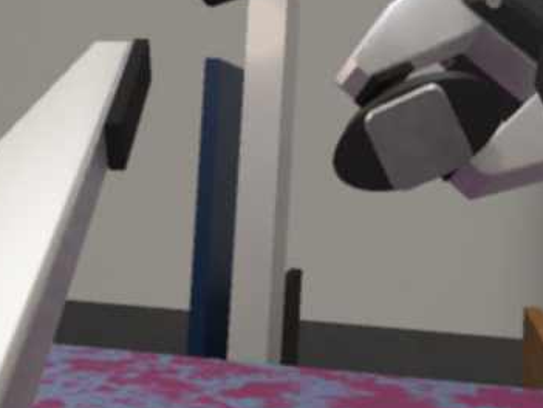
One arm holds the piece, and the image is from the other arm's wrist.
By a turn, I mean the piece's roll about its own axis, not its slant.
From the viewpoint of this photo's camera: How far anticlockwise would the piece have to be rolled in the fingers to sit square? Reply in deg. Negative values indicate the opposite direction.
25
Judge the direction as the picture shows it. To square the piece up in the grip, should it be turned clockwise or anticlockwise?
anticlockwise
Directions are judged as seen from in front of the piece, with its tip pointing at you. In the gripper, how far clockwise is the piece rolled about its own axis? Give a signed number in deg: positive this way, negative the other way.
25
